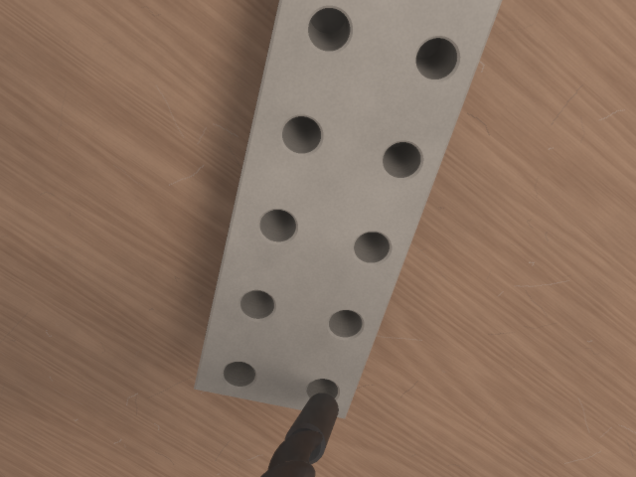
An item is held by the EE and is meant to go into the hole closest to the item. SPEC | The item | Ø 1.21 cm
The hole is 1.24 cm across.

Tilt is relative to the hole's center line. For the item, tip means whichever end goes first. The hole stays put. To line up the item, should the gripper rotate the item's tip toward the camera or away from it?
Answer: Rotate the tip 32° toward the camera.
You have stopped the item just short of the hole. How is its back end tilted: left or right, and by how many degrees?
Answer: Left, 6°
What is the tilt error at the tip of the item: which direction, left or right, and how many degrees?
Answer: Right, 6°
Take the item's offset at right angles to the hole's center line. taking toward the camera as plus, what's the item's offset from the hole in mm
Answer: +5.1 mm
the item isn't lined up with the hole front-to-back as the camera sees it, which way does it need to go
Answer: back, away from the camera
